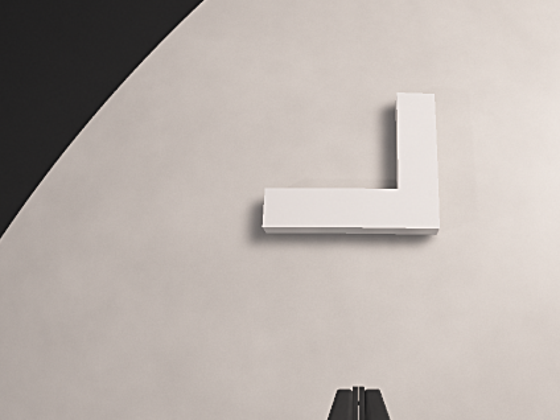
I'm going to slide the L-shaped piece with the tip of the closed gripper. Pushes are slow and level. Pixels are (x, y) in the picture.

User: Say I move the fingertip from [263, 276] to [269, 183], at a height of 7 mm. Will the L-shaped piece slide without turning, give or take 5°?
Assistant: No.
